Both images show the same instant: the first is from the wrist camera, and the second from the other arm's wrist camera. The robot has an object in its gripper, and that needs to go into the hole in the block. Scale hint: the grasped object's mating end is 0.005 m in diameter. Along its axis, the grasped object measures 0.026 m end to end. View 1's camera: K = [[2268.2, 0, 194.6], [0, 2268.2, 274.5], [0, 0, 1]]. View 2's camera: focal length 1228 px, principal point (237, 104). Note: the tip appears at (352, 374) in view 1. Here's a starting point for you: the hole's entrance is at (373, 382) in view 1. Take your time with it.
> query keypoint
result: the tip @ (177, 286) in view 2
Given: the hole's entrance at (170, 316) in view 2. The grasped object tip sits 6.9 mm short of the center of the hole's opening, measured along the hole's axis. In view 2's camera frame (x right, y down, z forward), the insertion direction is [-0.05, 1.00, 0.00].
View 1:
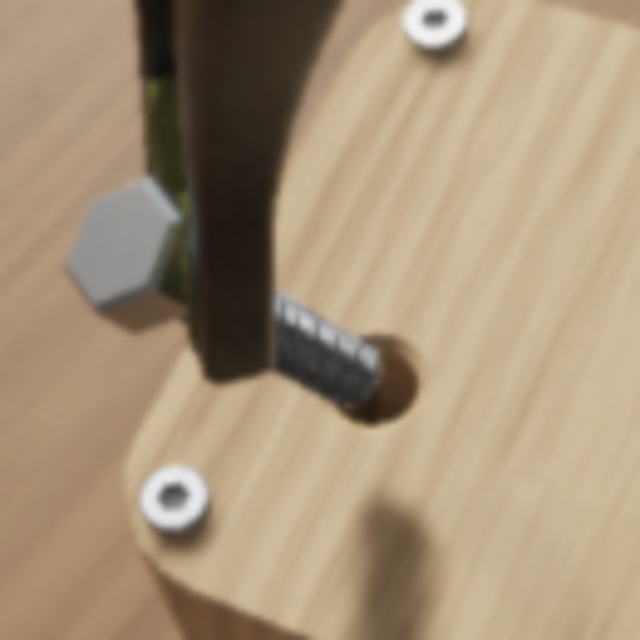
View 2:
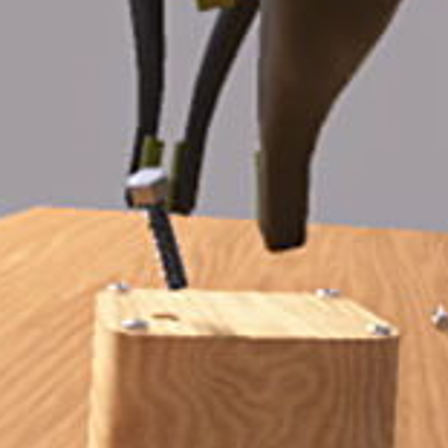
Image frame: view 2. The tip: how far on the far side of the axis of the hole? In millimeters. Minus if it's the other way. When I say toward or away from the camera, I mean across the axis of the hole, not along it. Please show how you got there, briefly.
View 2: tip at (177, 286), hole at (170, 316)
View 1: tip at (352, 374), hole at (373, 382)
Let g be the gap along the axis, d the offset away from view 2's camera, and s the offset to the right in view 2
s ≈ 1.2 mm
In view 2 it looks 6.3 mm out along the axis: 0.98 g + 0.18 d = 6.3
In view 1 it looks -1.3 mm across the axis (right is positive): 0.71 d + 0.71 s = -1.3
Solving: g = 7.0 mm, d = -3.0 mm
Final answer: -3.0

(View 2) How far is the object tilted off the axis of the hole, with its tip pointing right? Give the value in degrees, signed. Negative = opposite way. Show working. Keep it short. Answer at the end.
Tip at (177, 286)
20 mm back along its center line: (153, 203)
If it were straight, that would be at (183, 192)
The difference has a component of 28.3 px left
At about 4.81 px/mm, that's 28.3 / 4.81 = 5.9 mm
Its back end leans asin(5.9 / 20) = 17° that way, so its tip points right
Final answer: 17

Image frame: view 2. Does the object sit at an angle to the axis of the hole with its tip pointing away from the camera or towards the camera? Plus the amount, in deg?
Away, 20°

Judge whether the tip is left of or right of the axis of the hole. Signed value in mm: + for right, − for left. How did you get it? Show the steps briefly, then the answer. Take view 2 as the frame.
Tip at (177, 286), hole at (170, 316)
Gap along the axis ≈ 6.9 mm
Pushed straight in, it lands at (176, 319)
Its miss has a component of 5.5 px right
Scale that way ≈ 4.72 px/mm
Offset = 5.5 / 4.72 = 1.2 mm
Final answer: 1.2
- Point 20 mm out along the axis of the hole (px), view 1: (336, 234)
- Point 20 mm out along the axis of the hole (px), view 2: (175, 223)
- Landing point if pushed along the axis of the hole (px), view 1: (364, 421)

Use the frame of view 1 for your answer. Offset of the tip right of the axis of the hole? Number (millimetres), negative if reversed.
-1.3

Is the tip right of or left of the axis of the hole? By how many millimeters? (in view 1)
Left, 1.3 mm
